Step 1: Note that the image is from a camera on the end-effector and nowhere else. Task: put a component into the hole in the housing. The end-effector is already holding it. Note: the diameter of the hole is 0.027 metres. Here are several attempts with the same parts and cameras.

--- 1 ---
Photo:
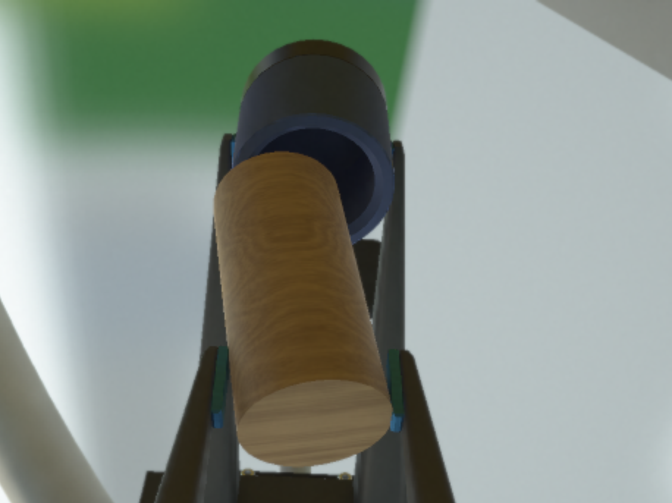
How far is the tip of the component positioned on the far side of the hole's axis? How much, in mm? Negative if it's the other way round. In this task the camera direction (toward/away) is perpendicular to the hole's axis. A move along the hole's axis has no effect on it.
0.5

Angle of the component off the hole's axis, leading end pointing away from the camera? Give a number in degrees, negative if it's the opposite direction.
-6
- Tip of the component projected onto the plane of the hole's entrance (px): (277, 189)

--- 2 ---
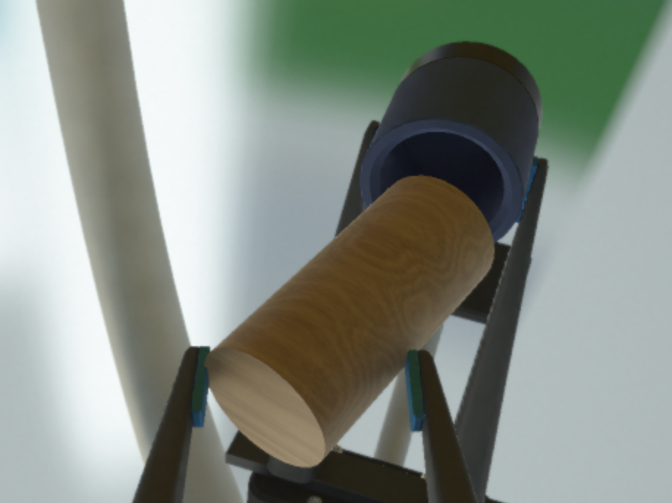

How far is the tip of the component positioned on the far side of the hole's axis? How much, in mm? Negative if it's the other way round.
0.9

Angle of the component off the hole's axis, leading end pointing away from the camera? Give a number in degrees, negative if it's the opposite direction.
-5
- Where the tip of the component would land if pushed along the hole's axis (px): (447, 198)

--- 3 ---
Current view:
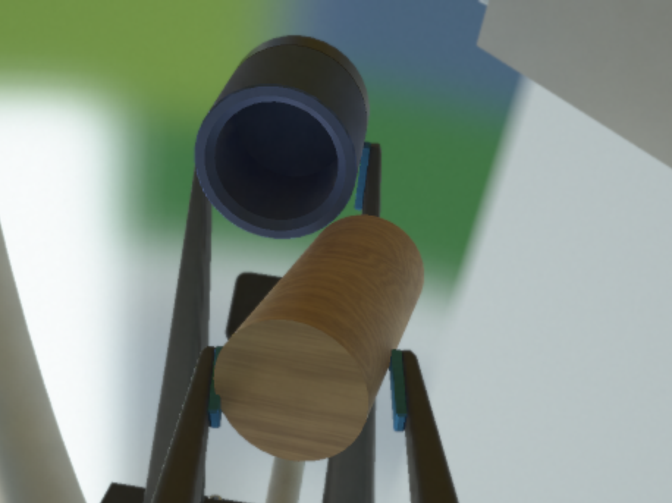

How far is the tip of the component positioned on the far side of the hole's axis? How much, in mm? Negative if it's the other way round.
16.8

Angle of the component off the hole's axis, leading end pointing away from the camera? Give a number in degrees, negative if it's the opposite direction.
8
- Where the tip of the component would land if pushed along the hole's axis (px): (366, 262)

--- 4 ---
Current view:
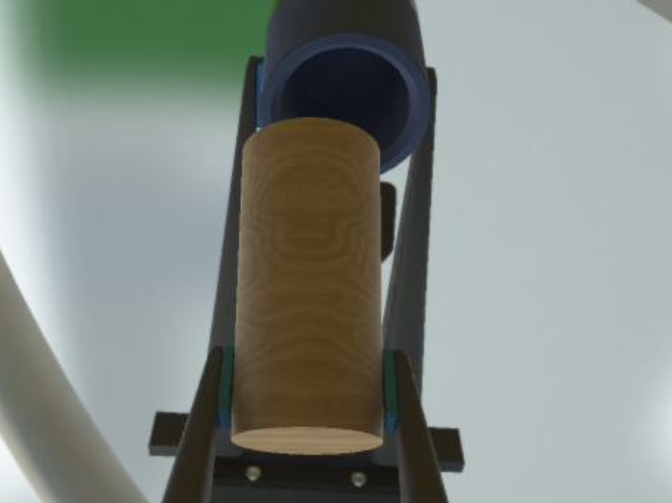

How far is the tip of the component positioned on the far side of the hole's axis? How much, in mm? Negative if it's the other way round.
-0.2

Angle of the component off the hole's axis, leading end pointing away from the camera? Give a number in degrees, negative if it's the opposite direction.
-24
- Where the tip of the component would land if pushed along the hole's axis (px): (312, 113)
